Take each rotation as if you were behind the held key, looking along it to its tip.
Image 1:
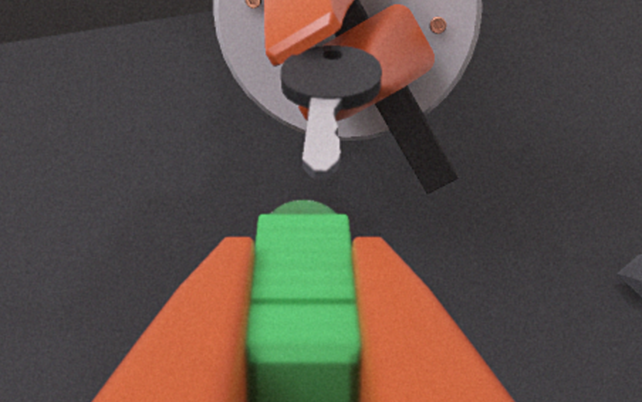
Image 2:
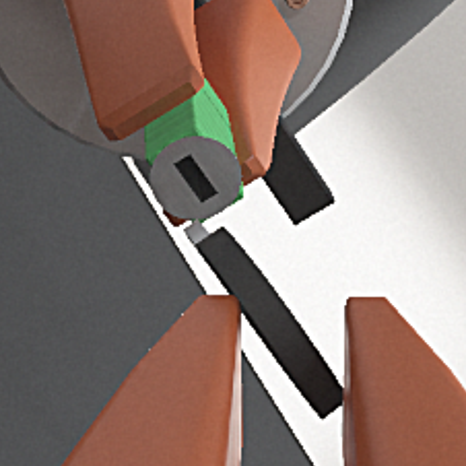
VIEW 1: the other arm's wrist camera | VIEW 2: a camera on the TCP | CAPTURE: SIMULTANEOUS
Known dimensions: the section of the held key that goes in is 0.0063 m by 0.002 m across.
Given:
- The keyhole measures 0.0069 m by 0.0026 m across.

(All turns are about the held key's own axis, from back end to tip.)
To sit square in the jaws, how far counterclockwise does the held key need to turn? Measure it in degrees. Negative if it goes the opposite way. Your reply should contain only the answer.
-33

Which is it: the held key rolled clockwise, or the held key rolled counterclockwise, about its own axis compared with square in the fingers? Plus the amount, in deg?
Counterclockwise, 33 degrees

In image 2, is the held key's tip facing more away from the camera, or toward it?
Away
